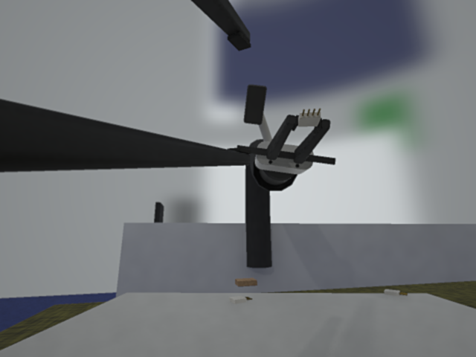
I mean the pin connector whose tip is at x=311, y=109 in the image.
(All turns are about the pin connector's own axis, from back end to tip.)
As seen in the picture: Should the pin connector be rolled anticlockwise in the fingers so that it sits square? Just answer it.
no

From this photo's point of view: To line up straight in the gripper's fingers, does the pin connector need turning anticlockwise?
no
